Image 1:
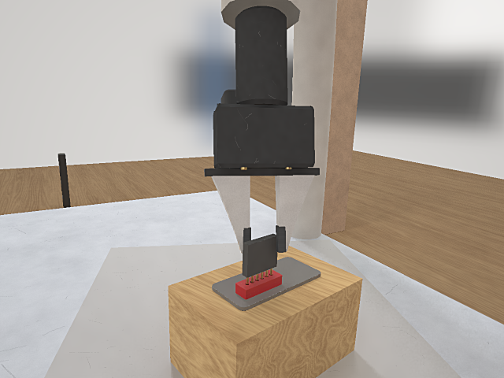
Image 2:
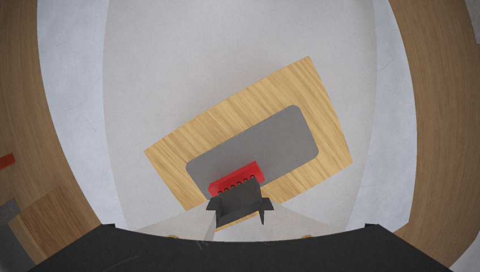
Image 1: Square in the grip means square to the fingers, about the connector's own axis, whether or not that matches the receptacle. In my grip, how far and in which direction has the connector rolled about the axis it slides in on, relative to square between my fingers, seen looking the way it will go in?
30° counterclockwise
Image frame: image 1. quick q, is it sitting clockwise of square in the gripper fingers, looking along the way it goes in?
no
